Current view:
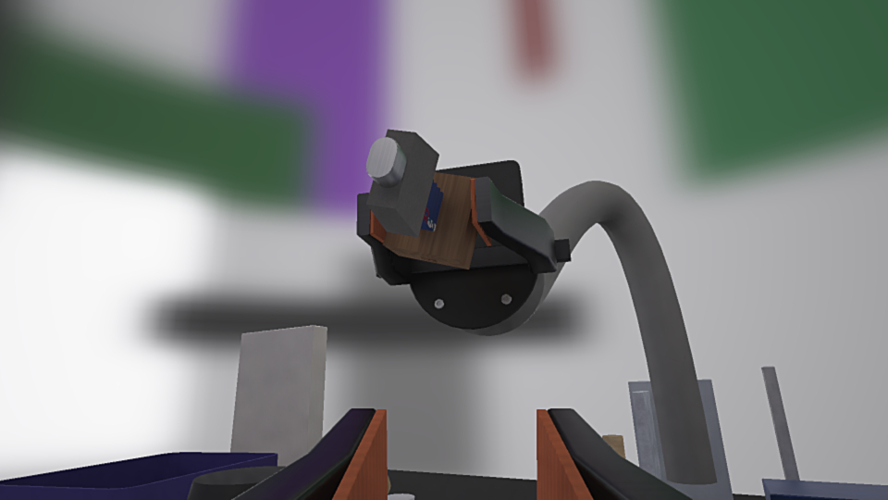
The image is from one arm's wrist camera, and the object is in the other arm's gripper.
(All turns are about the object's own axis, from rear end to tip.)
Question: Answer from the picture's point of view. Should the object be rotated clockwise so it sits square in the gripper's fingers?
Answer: No
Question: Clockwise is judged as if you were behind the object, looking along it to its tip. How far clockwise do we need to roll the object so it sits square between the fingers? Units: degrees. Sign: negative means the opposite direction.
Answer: 16
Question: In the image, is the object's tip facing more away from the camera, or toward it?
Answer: Toward
